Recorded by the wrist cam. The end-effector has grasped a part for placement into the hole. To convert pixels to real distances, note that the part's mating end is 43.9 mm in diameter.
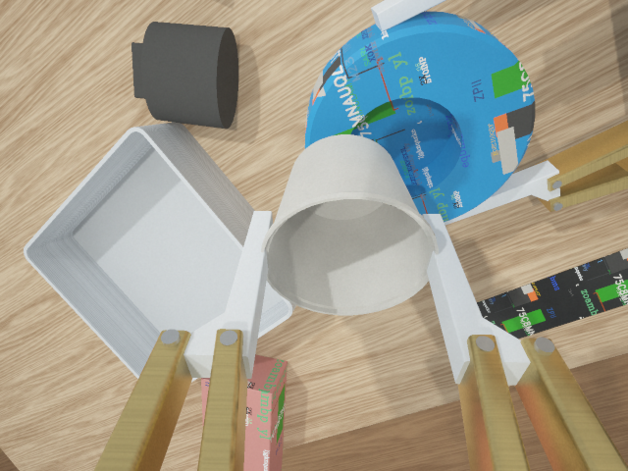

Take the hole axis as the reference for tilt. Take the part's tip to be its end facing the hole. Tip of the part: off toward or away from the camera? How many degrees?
Toward, 2.4°

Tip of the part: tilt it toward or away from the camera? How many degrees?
Away, 2.4°

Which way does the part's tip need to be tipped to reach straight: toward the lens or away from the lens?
Away from the lens, by 2.4°.

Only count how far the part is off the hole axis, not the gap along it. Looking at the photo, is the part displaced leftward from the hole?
Yes

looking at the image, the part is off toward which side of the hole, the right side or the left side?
the left side

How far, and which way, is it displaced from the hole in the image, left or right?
26.7 mm left
